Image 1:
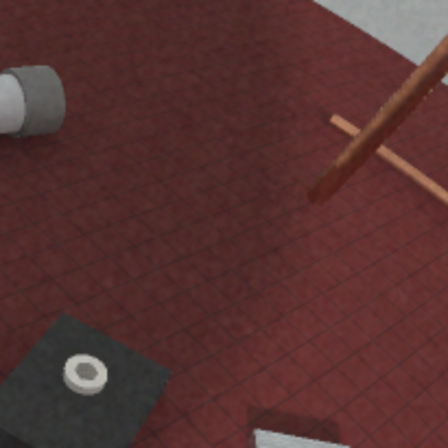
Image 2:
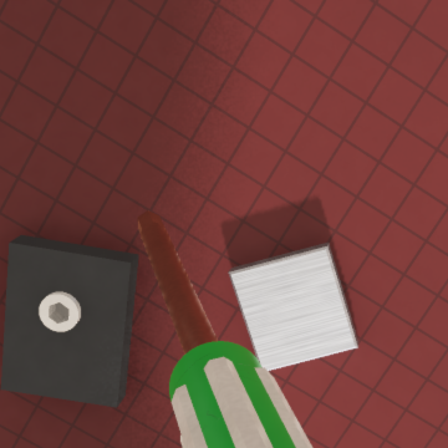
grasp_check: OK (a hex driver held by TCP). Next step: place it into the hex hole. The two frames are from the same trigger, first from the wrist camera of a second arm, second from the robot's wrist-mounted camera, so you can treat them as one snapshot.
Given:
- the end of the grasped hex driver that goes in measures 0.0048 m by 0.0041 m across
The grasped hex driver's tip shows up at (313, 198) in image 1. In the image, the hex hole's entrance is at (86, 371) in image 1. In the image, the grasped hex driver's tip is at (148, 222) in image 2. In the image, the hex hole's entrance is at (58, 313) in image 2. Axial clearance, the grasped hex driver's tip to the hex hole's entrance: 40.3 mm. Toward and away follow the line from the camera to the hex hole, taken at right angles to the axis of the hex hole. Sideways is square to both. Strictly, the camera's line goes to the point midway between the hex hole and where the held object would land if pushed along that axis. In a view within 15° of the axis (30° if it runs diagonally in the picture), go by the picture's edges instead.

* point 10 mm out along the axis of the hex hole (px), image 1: (97, 338)
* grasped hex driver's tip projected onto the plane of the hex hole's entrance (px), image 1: (248, 336)
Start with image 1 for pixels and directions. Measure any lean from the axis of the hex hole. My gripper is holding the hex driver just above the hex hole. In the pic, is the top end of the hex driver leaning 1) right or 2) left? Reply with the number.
1
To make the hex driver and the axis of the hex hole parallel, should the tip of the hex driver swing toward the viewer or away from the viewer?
toward
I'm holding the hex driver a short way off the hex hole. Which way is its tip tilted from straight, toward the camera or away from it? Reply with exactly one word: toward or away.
away
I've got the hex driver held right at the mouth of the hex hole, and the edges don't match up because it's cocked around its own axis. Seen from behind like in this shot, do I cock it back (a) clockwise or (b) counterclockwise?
a
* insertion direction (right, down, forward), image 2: [-0.03, -0.32, 0.95]
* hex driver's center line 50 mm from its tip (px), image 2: (181, 300)
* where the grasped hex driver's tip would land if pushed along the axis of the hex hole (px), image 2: (187, 186)
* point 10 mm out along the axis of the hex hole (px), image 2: (45, 325)
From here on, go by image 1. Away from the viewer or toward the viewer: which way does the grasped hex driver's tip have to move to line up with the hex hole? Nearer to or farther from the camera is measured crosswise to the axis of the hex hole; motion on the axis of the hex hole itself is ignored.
toward
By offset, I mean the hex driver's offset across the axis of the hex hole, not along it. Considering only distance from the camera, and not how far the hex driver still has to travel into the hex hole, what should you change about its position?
Move it closer to the camera
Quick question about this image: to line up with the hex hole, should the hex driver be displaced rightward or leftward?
It should be displaced leftward.
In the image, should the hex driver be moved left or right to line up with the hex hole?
Left
